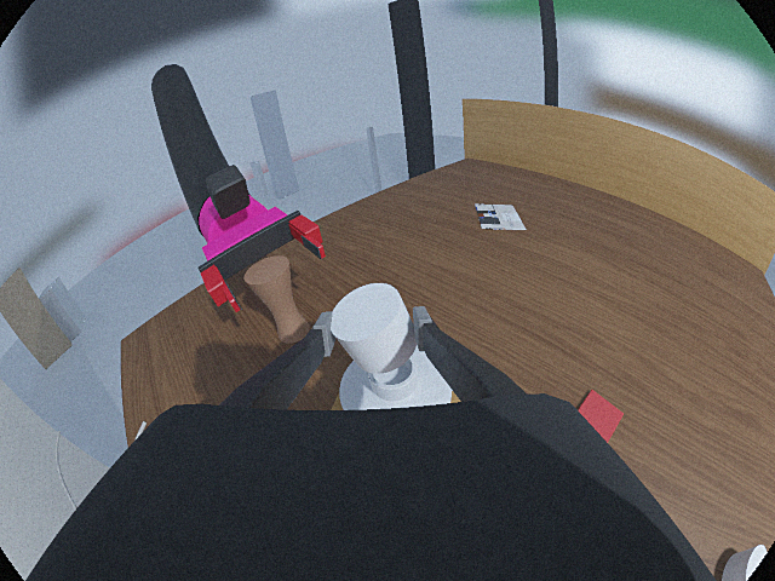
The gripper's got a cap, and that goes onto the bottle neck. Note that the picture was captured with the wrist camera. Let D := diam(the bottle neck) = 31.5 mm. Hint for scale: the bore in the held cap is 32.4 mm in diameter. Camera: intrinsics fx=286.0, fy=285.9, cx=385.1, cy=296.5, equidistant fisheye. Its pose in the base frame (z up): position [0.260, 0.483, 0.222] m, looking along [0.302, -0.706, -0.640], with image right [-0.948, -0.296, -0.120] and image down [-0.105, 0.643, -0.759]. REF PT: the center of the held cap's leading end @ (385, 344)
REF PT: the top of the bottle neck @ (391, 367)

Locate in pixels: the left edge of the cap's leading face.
(354, 355)
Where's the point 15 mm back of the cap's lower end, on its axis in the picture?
(374, 326)
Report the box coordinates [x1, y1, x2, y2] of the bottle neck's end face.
[368, 349, 415, 387]
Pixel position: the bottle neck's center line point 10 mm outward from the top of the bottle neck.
(390, 358)
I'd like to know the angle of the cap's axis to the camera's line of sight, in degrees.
43
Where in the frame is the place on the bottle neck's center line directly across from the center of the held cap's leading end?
(385, 333)
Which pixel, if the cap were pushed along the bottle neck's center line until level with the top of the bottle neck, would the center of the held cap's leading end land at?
(391, 377)
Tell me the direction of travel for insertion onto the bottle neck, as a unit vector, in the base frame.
[0.00, 0.00, -1.00]
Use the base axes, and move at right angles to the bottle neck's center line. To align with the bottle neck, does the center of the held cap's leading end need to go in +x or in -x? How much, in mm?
2 mm +x
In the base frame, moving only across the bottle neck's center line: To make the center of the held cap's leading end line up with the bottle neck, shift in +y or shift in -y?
-y
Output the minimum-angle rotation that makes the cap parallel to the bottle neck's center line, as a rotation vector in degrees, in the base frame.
[6, -13, 0]
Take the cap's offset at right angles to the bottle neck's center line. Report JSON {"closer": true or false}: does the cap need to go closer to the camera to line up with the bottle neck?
{"closer": false}
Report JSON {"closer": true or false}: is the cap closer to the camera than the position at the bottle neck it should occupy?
{"closer": true}
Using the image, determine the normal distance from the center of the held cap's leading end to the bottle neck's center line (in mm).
8
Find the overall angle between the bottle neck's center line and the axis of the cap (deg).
14
